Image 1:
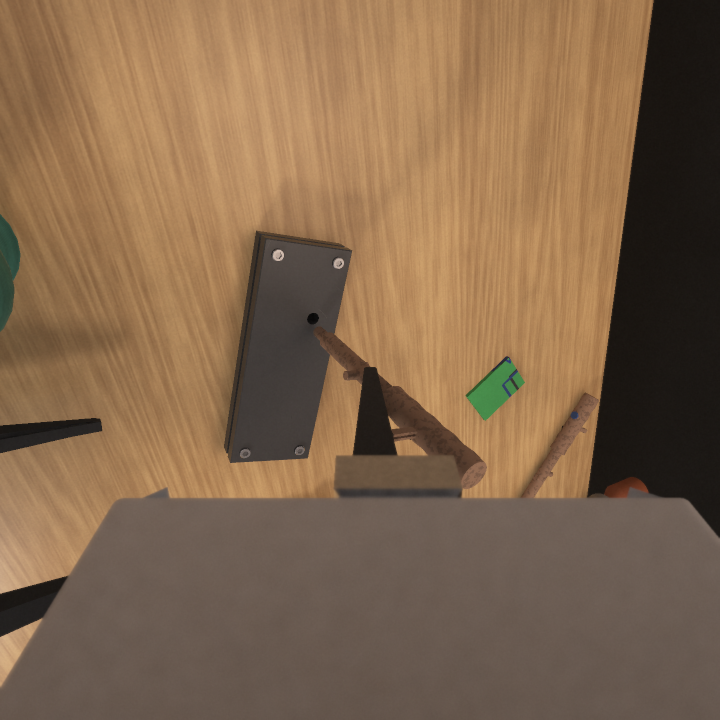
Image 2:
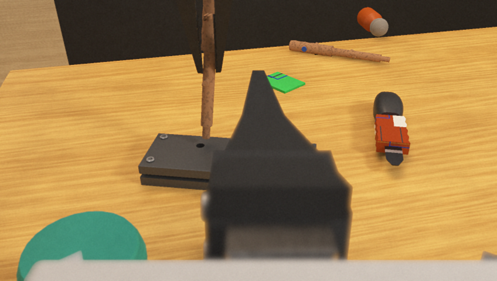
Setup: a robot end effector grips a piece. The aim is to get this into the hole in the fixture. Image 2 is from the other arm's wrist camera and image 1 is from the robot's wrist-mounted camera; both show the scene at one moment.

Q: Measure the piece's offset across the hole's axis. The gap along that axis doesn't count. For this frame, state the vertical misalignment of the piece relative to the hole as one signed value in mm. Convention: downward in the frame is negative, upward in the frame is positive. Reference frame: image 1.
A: -4 mm
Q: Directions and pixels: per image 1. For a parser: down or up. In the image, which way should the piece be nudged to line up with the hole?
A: up
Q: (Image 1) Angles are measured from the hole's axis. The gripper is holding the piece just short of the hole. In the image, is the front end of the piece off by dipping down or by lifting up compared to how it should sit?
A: up
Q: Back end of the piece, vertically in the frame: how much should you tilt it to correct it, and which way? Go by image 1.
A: 6°, up
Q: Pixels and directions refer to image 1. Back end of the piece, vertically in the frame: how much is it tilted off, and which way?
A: 6°, down
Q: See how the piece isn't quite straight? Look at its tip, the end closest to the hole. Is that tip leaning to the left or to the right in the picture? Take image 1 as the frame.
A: Left
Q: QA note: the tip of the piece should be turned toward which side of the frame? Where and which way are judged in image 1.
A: Right
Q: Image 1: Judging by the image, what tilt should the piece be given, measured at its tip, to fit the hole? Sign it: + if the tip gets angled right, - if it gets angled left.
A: 7°
